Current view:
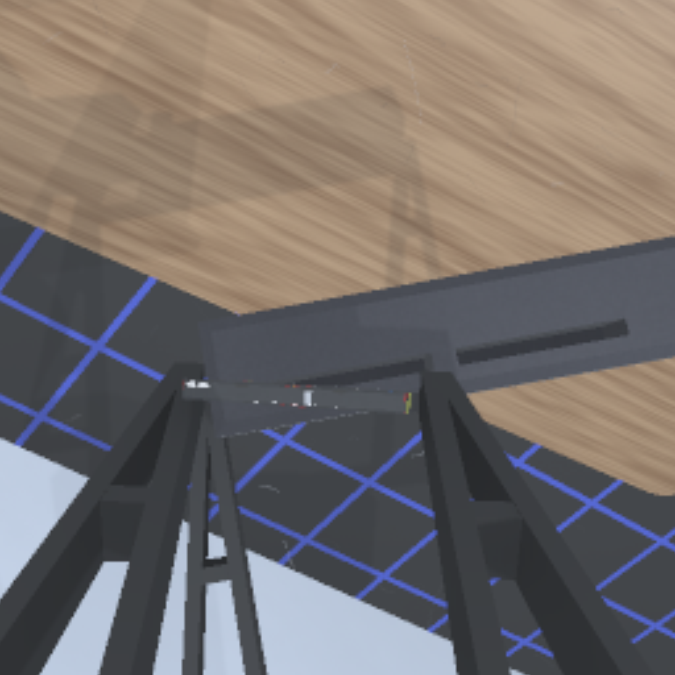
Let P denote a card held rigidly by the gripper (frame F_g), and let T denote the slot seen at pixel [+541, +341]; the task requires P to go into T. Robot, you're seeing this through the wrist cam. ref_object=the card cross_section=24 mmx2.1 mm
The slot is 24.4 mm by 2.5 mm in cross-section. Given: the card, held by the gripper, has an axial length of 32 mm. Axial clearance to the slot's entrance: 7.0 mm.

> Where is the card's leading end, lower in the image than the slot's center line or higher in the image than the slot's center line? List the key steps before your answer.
Leading end at [338, 394], slot at [541, 341]
Gap along the axis ≈ 7.0 mm
Pushed straight in, it lands at [337, 396]
Its miss has a component of 53.7 px down in the image
Scale that way ≈ 7.16 px/mm
Offset = 53.7 / 7.16 = 7.5 mm
Final answer: Lower

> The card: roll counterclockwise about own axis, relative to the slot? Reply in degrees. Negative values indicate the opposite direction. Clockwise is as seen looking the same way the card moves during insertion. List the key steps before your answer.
Across its leading end, its midline runs from [337, 402] to [338, 387]
Matched to the slot, that would run from [339, 402] to [336, 387]
So it's rolled about 14° clockwise
Final answer: -14

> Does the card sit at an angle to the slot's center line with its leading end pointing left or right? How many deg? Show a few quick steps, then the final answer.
Leading end at [338, 394]
30 mm back along its center line: [294, 395]
If it were straight, that would be at [339, 386]
The difference has a component of 44.9 px left
At about 9.39 px/mm, that's 44.9 / 9.39 = 4.8 mm
Its rear end leans asin(4.8 / 30) = 9° that way, so its leading end points right
Final answer: 9 deg right

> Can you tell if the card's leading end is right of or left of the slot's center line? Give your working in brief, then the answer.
Leading end at [338, 394], slot at [541, 341]
Gap along the axis ≈ 7.0 mm
Pushed straight in, it lands at [337, 396]
Its miss has a component of 206.4 px left
Scale that way ≈ 7.11 px/mm
Offset = 206.4 / 7.11 = 29.0 mm
Final answer: Left

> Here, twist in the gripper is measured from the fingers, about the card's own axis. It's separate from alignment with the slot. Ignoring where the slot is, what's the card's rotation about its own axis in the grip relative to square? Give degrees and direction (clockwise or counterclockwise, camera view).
2° clockwise
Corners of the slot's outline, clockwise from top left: [455, 348], [625, 318], [629, 335], [458, 365]
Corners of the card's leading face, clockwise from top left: [252, 381], [427, 392], [427, 408], [251, 397]
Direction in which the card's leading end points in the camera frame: [0.23, 0.20, 0.95]
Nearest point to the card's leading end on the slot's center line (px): [552, 337]
